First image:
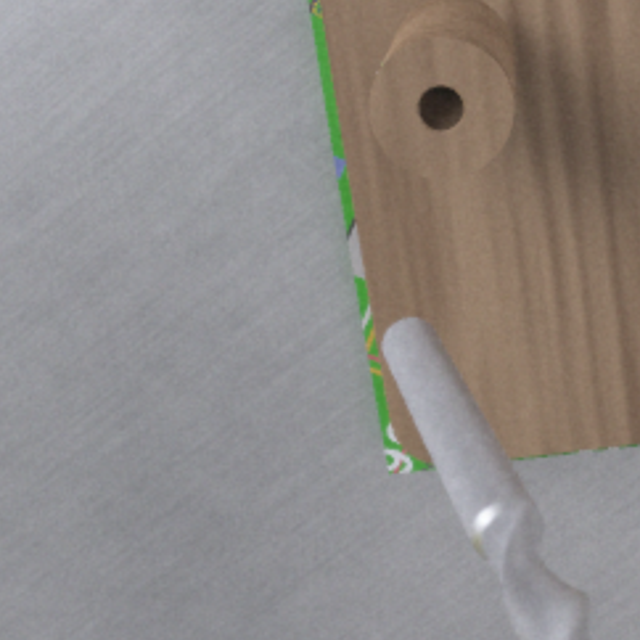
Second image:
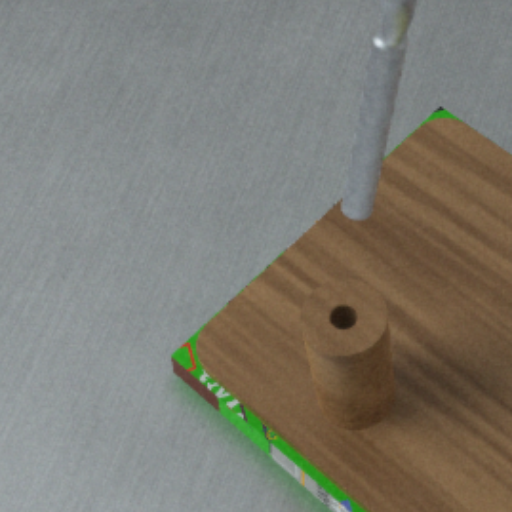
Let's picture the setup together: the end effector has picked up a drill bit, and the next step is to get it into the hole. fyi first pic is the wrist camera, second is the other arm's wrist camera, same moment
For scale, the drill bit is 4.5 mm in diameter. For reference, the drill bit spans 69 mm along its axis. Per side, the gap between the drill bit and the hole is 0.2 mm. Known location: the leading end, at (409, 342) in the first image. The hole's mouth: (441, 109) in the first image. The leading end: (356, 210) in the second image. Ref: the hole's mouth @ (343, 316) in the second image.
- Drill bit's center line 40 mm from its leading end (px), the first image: (551, 614)
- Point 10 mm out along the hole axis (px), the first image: (436, 131)
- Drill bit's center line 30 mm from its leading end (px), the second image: (389, 43)
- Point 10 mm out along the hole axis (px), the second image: (339, 287)
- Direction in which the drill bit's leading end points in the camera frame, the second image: [-0.11, 0.58, 0.81]
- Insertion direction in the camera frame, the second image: [0.10, 0.45, 0.89]
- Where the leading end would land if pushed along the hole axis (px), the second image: (374, 352)
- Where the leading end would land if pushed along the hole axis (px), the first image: (437, 190)
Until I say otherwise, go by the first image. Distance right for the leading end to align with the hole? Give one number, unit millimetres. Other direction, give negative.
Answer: 1
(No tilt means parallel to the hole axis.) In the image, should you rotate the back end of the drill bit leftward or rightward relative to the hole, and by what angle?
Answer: Leftward, 15°
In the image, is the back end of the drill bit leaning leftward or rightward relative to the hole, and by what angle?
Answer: Rightward, 15°
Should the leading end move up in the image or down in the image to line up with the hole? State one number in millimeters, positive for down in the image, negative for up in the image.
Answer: -9
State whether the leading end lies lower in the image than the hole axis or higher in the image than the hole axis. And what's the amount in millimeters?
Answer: Lower, 9 mm
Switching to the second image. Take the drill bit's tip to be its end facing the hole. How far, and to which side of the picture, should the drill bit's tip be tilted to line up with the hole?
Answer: 13° to the right
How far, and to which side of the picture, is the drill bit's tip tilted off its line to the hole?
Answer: 13° to the left
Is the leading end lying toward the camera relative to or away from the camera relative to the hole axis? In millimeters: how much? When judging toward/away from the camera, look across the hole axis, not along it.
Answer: Toward, 8 mm
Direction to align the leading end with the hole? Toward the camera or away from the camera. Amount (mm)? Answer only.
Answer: Away, 8 mm
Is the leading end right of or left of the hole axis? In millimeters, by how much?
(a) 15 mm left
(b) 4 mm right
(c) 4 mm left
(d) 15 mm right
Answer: b
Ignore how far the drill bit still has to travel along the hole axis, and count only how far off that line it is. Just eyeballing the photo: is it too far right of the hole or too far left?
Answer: It's too far right.
